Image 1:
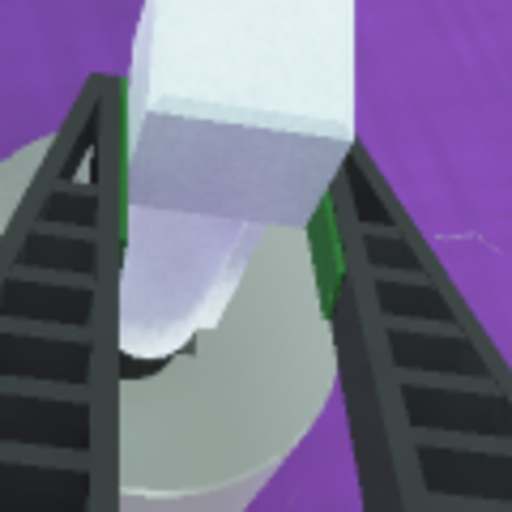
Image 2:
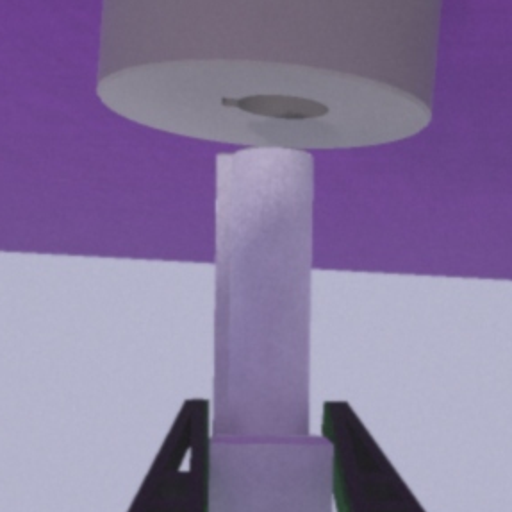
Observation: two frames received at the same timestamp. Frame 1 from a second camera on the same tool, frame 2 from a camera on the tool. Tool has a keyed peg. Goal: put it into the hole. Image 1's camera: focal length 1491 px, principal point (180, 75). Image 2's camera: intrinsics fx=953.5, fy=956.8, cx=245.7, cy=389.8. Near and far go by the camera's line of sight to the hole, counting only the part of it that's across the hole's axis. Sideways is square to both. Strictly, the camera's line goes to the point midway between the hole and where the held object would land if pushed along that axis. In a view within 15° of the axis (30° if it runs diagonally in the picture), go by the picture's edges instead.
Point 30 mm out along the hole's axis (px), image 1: (188, 194)
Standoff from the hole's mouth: 7 mm
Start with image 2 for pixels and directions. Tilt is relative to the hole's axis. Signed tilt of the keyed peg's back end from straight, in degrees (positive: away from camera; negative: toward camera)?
-4°
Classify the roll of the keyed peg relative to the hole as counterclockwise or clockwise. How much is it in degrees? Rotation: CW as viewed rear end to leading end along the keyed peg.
0 degrees
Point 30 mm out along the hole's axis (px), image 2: (264, 320)
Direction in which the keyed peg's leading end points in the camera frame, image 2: [0.02, -1.00, 0.02]
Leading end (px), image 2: (271, 155)
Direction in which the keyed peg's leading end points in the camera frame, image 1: [-0.17, 0.52, 0.84]
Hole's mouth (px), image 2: (282, 107)
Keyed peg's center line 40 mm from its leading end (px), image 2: (267, 442)
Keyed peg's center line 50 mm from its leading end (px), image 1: (240, 74)
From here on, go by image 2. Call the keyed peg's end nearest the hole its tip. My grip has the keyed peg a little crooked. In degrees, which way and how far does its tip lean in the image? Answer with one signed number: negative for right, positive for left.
4°
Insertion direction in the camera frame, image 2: [0.08, -1.00, -0.05]
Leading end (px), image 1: (146, 309)
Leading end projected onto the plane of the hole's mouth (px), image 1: (132, 336)
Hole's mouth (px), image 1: (125, 326)
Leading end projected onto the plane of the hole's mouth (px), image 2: (275, 104)
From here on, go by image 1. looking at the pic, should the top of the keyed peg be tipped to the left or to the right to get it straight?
right
